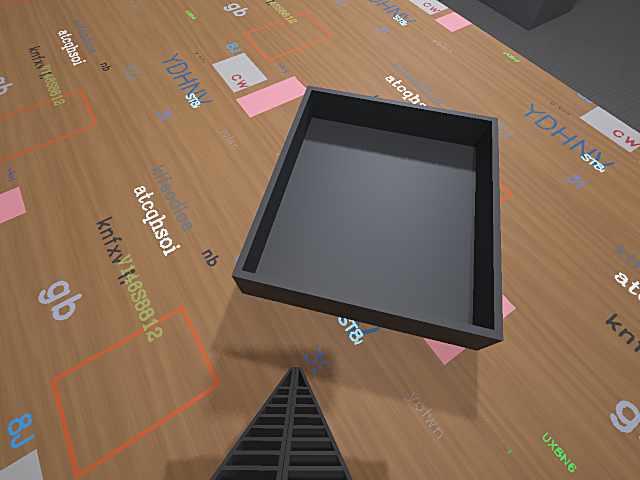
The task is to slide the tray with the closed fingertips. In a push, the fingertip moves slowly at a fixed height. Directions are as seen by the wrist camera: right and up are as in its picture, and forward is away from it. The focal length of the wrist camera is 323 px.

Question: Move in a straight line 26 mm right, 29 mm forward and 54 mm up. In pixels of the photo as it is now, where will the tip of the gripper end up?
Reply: (344, 263)

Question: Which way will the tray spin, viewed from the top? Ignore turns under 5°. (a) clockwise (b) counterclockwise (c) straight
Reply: c

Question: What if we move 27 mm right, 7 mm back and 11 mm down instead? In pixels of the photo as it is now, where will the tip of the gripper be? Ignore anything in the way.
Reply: (351, 404)

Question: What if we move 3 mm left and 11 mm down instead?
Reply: (290, 398)

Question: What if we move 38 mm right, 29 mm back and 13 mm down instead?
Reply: (383, 437)

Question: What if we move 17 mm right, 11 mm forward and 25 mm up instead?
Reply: (329, 320)
